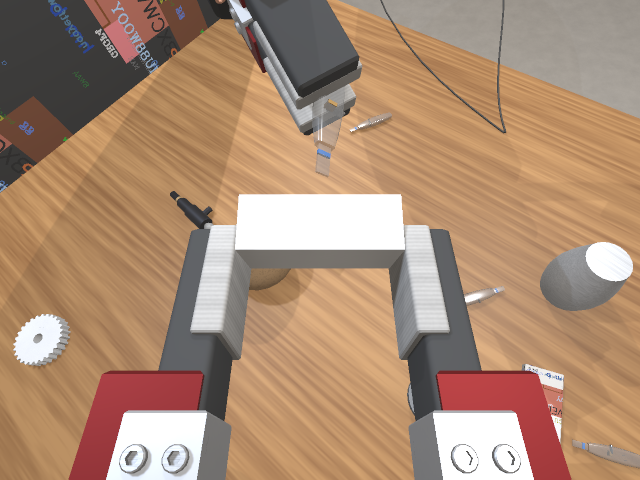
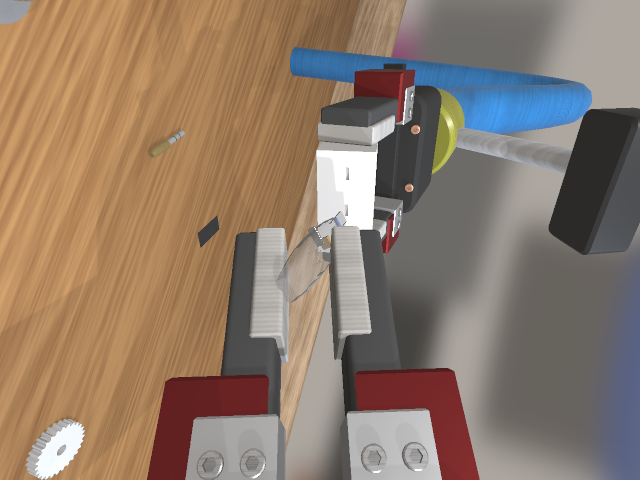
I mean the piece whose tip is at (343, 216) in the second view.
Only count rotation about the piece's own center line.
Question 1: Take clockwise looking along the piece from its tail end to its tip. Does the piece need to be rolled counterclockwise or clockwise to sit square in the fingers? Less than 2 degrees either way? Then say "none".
Clockwise
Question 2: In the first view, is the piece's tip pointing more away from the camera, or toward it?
Toward
